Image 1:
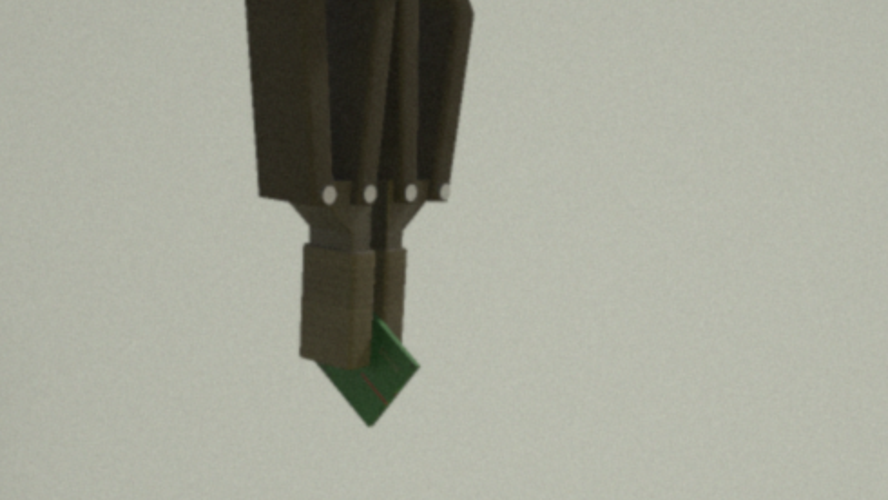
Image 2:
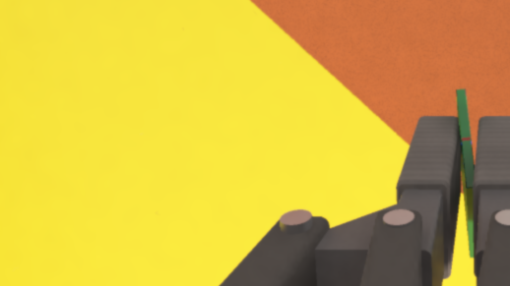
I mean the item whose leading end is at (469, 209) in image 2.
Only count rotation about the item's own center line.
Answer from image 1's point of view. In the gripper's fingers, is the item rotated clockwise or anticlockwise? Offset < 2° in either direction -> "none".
Clockwise
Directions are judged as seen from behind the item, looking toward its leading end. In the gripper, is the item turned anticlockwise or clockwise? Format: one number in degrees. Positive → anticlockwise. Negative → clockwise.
7
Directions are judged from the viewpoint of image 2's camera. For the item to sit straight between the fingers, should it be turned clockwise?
Yes
